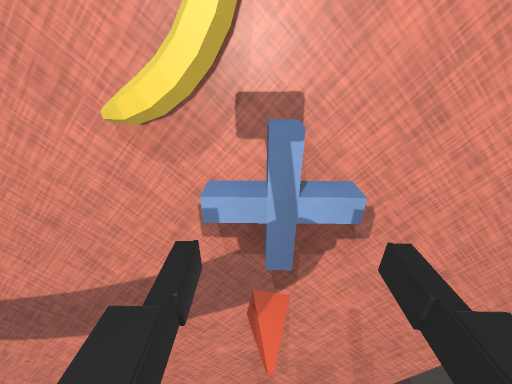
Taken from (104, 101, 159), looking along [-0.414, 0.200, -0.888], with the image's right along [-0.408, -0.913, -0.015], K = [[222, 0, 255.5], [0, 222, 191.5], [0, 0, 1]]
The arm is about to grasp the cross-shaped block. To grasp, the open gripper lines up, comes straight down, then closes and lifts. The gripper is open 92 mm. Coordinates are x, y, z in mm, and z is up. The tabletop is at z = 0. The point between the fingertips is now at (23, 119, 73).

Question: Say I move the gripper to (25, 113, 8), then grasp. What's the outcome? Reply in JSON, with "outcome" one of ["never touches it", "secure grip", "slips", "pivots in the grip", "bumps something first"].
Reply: {"outcome": "bumps something first"}

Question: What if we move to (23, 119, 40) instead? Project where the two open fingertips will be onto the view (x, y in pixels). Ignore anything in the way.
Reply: (212, 217) and (356, 219)

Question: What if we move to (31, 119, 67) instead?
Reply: (195, 236) and (373, 238)

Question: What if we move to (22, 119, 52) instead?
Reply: (209, 230) and (364, 231)

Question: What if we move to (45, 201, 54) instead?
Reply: (76, 247) and (224, 249)

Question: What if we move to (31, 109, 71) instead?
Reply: (211, 233) and (398, 235)

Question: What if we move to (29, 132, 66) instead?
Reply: (178, 244) and (349, 246)

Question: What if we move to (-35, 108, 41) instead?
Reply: (264, 273) and (390, 275)

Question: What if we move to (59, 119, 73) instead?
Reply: (159, 197) and (367, 199)
